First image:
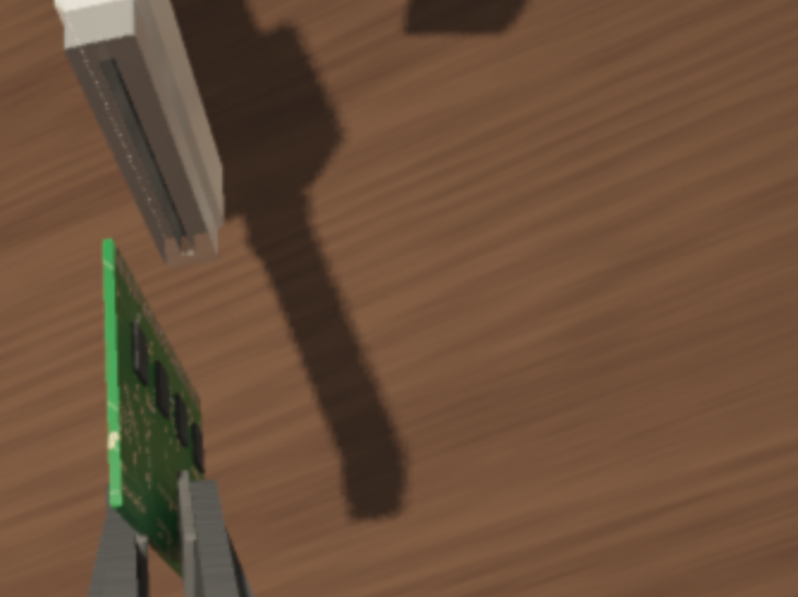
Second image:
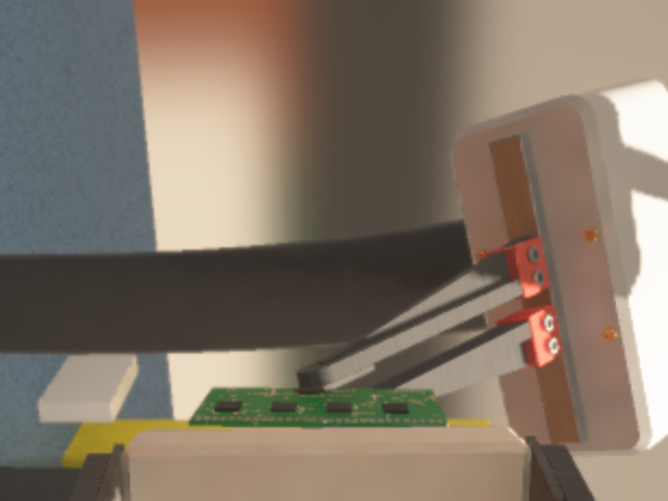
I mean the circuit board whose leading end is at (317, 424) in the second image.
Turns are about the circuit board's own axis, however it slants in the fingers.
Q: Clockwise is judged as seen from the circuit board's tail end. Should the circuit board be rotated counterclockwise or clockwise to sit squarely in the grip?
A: clockwise
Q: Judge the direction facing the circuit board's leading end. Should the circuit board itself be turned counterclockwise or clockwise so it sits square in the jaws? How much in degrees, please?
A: 15° counterclockwise
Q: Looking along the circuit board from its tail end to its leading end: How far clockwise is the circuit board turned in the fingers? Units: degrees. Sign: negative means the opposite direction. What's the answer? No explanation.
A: -15
